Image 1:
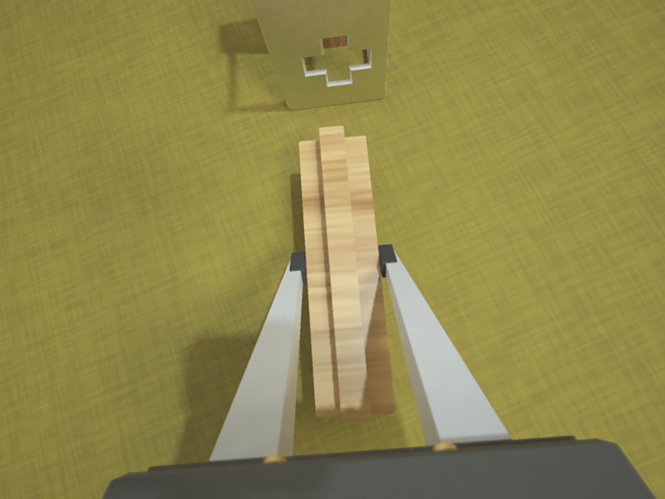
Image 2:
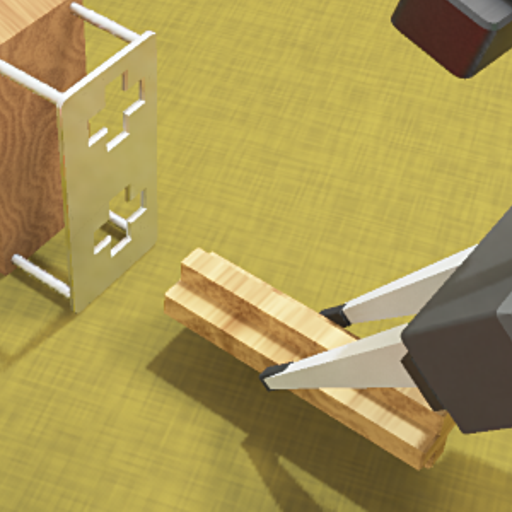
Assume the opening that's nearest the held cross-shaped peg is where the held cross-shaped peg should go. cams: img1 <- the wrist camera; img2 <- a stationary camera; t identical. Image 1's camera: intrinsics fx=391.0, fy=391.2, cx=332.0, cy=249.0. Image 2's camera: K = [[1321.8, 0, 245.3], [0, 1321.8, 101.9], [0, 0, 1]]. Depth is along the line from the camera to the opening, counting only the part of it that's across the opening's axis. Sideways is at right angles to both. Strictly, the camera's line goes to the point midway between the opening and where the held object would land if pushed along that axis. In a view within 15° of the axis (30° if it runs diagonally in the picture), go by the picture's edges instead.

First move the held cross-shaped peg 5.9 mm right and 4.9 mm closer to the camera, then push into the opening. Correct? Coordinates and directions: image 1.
Not yet. Turn the held cross-shaped peg 3° counterclockwise, as seen from its tail end. Then make that move, and guide it straight in.
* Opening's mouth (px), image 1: (337, 63)
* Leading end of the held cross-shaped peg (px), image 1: (332, 143)
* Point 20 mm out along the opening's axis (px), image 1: (340, 97)
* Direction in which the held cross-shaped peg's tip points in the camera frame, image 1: [-0.08, -0.97, 0.24]
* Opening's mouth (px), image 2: (120, 220)
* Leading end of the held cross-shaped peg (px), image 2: (186, 280)
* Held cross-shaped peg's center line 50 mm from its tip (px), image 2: (283, 339)
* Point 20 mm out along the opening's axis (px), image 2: (156, 241)
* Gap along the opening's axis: 41.3 mm
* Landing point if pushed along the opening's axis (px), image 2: (111, 236)
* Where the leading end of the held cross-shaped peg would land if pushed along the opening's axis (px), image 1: (326, 70)
